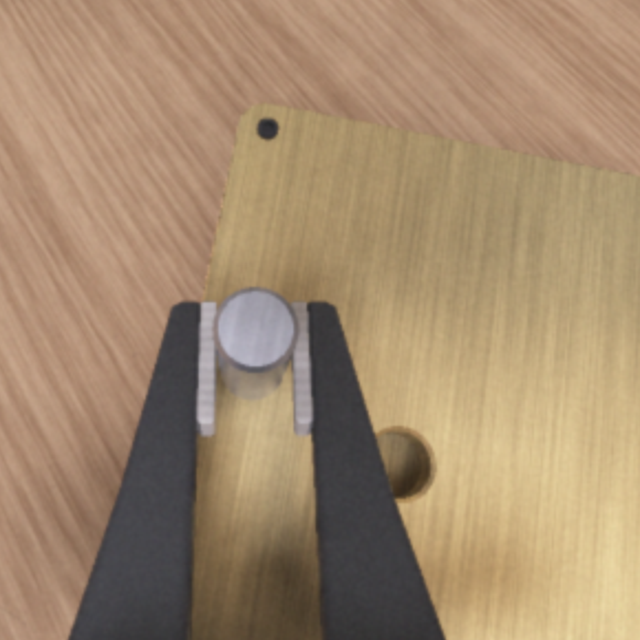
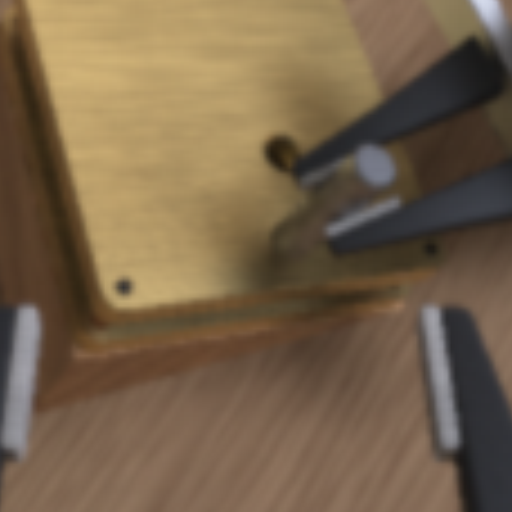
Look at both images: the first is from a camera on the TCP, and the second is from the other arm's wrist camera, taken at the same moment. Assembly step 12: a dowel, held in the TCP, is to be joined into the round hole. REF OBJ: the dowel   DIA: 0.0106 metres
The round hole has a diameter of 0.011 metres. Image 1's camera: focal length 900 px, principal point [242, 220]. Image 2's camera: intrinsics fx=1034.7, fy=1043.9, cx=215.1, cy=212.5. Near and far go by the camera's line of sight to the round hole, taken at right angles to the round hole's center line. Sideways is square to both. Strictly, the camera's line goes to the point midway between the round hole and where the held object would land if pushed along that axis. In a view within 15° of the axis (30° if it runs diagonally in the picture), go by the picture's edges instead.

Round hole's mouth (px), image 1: [399, 464]
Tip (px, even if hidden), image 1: [252, 368]
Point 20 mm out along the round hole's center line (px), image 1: [430, 461]
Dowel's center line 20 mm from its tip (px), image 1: [253, 351]
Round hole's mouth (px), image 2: [283, 153]
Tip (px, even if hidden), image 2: [288, 242]
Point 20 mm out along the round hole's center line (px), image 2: [318, 110]
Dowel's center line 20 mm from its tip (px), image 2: [328, 207]
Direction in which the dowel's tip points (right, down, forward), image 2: [-0.40, 0.43, 0.81]
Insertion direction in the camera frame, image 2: [-0.37, 0.48, 0.80]
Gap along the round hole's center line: 4 mm
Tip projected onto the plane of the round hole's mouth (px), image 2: [281, 249]
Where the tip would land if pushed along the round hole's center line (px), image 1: [250, 370]

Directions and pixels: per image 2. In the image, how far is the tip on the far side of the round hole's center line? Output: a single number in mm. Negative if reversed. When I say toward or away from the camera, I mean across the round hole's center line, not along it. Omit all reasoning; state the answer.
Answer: -24

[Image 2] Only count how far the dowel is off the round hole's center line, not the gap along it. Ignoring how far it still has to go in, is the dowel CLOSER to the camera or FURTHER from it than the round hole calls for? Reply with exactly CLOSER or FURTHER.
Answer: CLOSER

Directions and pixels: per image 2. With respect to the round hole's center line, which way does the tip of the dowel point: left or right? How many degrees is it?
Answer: 3.2° left

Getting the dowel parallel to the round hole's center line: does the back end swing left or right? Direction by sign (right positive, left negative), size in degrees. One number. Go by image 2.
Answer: -3.2
